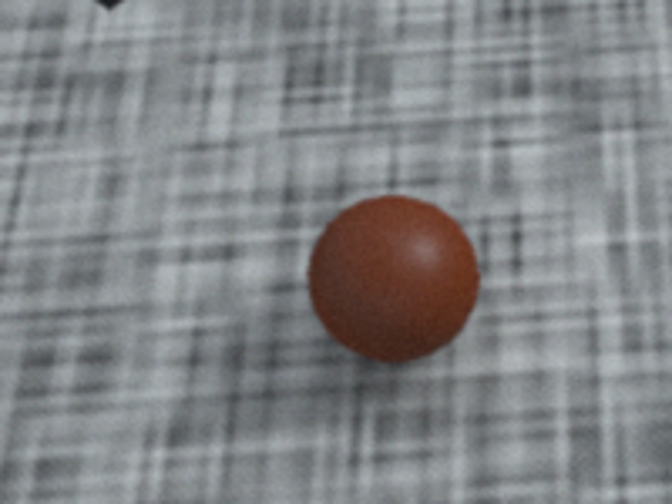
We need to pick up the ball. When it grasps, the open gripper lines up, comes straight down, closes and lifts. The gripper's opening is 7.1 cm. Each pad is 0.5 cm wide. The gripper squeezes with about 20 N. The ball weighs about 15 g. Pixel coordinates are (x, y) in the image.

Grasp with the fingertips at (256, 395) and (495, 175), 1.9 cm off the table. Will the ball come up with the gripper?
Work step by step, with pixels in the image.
Way in: clear.
The fingers overlap it by 1.7 cm from their tips.
Width at the pads: 3.5 cm
Once gripped, the pads press on it about 5° from head-on.
Weight: about 15 g
Center of mass: (394, 278), 0.2 cm horizontally from the middle of where it's gripped
The pads can hold that.
Answer: Yes
